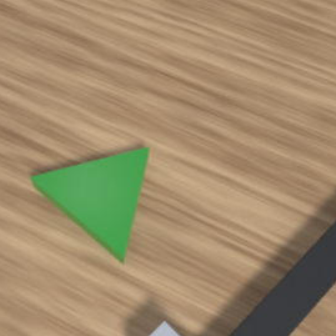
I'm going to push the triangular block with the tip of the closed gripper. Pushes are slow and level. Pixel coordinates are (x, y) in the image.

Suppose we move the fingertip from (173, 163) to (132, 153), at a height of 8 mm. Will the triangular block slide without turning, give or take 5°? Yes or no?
No
